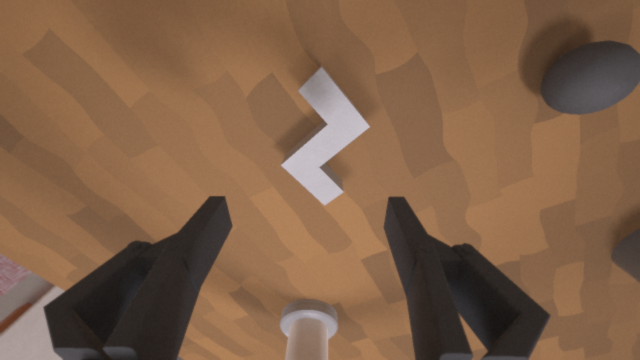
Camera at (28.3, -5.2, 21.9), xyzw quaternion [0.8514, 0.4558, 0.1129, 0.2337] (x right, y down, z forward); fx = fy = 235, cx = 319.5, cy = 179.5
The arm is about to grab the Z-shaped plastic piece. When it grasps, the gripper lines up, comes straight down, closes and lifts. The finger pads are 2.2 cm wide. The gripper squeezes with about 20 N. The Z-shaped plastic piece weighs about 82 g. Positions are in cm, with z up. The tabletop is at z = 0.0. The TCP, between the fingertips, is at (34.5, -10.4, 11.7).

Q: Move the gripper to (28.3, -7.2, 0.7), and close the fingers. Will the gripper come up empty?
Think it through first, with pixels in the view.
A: Open fingertips: (251, 60) and (358, 59)
Their height above the table: 0.7 cm
Way in: clear.
The fingers overlap it by 1.7 cm from their tips.
They meet a corner or a slope.
That's too steep for friction to hold.
Answer: Yes.
